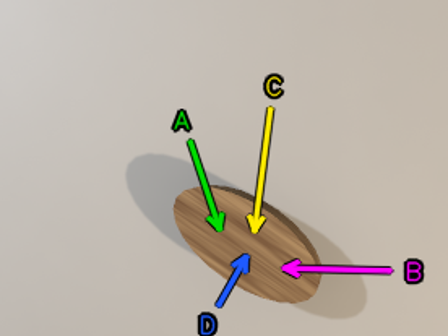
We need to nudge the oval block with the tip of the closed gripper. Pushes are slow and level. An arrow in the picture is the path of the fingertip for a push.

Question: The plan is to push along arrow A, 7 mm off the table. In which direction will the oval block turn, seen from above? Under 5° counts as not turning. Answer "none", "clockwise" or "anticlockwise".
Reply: anticlockwise
